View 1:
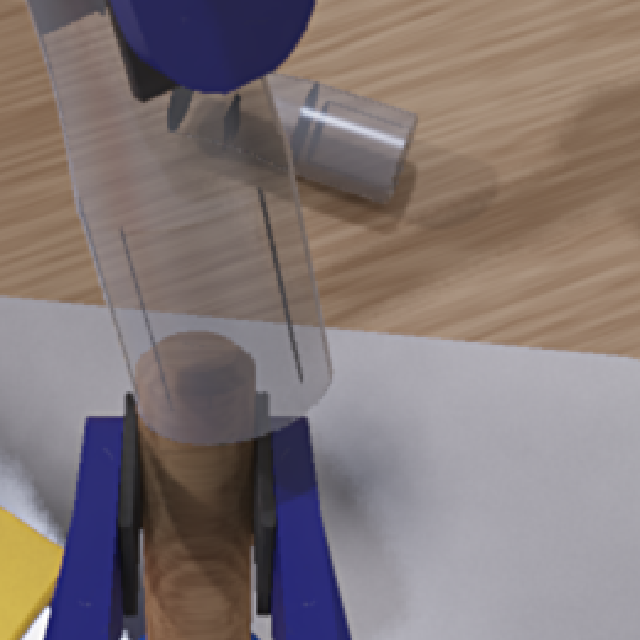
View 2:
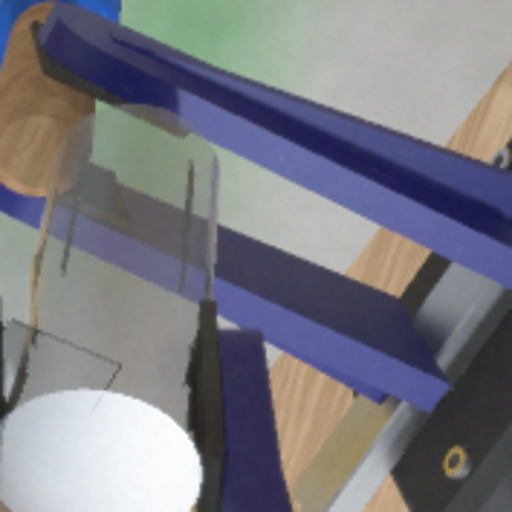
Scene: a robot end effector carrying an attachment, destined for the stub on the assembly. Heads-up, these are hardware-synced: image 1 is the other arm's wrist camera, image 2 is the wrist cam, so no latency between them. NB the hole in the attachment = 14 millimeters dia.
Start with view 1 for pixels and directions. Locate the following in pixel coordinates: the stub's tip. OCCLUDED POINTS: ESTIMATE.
x=195, y=351
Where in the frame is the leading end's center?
x=235, y=387
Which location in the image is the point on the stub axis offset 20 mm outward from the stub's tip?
x=193, y=181
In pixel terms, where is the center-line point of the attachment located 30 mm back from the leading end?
x=166, y=112
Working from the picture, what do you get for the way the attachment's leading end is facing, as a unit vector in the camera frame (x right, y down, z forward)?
[0.22, 0.80, 0.55]
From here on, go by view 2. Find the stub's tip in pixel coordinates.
x=37, y=152
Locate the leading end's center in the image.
x=137, y=175
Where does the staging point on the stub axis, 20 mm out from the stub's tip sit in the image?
x=26, y=215
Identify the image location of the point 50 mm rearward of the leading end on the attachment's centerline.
x=95, y=456
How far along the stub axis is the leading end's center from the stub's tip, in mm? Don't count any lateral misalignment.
2.2 mm
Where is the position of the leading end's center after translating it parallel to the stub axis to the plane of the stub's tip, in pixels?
x=137, y=168
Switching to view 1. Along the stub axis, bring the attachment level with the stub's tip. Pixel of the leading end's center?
x=235, y=406
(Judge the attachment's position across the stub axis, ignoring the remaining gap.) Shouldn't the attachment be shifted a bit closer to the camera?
No
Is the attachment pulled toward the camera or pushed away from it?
pulled
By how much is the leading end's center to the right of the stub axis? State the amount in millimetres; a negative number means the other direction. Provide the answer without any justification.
4.3
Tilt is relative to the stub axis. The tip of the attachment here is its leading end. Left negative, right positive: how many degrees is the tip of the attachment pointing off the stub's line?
12°
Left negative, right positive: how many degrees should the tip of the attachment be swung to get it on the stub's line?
-12°
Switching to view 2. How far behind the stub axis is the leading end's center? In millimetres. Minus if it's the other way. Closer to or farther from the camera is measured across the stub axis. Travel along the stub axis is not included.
1.1
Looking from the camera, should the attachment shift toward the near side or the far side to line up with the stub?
Near side
